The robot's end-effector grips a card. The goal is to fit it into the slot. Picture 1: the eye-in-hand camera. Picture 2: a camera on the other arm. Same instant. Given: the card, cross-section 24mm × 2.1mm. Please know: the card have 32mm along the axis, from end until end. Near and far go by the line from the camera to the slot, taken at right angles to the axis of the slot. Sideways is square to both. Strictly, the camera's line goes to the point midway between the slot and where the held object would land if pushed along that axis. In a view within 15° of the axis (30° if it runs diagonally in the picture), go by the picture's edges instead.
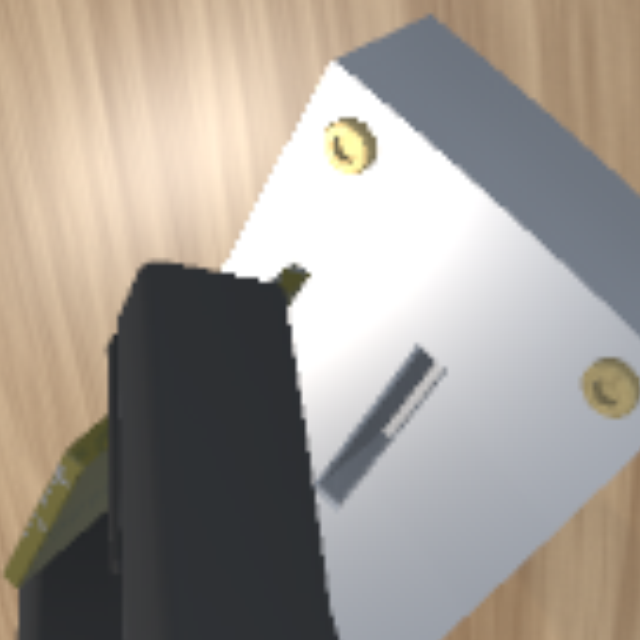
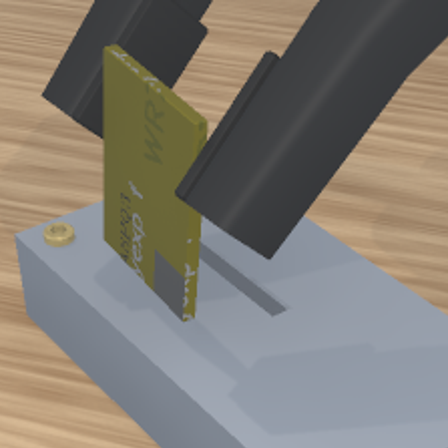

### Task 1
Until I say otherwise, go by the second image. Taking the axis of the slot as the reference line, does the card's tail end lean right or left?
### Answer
right

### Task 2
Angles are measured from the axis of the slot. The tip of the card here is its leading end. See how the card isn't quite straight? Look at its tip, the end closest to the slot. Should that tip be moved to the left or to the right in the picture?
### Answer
Right

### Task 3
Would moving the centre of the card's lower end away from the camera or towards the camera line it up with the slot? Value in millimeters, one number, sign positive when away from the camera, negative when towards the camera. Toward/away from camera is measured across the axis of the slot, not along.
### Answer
+6

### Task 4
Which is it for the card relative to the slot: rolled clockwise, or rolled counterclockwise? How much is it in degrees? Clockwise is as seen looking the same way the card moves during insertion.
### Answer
clockwise, 3 deg

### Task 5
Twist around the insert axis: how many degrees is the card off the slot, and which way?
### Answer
3°, clockwise
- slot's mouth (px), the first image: (374, 433)
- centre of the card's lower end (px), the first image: (256, 337)
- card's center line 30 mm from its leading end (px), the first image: (53, 513)
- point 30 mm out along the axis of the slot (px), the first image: (179, 596)
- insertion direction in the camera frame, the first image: [0.68, -0.52, 0.51]
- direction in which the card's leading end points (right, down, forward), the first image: [0.65, -0.59, 0.48]
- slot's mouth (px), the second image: (232, 273)
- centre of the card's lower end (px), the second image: (147, 278)
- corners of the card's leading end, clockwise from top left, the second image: (103, 240), (115, 237), (194, 319), (182, 323)
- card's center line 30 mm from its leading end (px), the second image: (153, 95)
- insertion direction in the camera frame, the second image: [0.02, 0.71, 0.70]
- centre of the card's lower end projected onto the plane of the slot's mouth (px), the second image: (149, 299)
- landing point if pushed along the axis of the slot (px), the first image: (280, 321)
